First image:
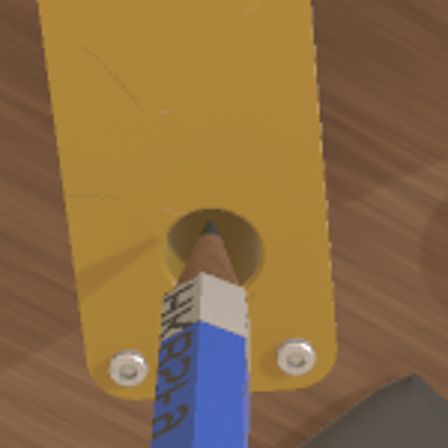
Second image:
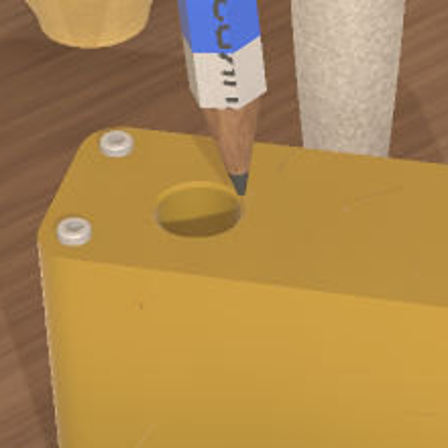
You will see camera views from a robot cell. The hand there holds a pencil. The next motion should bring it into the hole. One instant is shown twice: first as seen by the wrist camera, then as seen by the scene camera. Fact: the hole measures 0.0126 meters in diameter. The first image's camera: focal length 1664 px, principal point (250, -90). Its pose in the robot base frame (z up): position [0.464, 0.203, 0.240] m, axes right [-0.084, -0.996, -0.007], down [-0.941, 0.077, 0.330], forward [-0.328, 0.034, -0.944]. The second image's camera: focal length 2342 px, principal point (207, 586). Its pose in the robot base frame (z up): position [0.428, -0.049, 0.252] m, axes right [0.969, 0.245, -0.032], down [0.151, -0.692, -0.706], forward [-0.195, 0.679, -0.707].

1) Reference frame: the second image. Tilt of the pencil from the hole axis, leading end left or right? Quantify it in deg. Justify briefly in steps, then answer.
Leading end at (241, 193)
30 mm back along its center line: (217, 7)
If it were straight, that would be at (236, 8)
The difference has a component of 18.8 px left
At about 7.46 px/mm, that's 18.8 / 7.46 = 2.5 mm
Its back end leans asin(2.5 / 30) = 5° that way, so its leading end points right
So: 5° right

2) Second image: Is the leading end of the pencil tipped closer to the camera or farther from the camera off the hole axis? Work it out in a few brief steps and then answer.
If it were straight, the pencil would be seen about 54° from end-on
It's seen about 56° from end-on
Its back end leans 56 - 54 = 2° farther from the camera, so its leading end points closer to the camera
So: closer

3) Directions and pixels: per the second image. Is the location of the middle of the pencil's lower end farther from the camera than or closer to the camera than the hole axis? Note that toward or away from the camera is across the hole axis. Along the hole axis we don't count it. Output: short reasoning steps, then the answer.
The second image: leading end at (241, 193), hole at (198, 209)
The first image: leading end at (210, 224), hole at (211, 254)
Let g be the gap along the axis, d the offset away from the second image's camera, and s the offset to the right in the second image
s ≈ 6.3 mm
In the second image it looks 1.9 mm out along the axis: 0.81 g + 0.59 d - 0.01 s = 1.9
In the first image it looks -0.4 mm across the axis (right is positive): -0.92 d - 0.39 s = -0.4
Solving: g = 4.1 mm, d = -2.2 mm
So: closer
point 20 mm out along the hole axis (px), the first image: (207, 343)
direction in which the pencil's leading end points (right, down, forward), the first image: [0.00, -0.41, 0.91]
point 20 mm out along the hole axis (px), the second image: (193, 90)
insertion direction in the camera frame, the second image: [0.03, 0.71, 0.71]
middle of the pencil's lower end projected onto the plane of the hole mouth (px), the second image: (242, 216)
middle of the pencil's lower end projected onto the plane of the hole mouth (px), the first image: (211, 208)
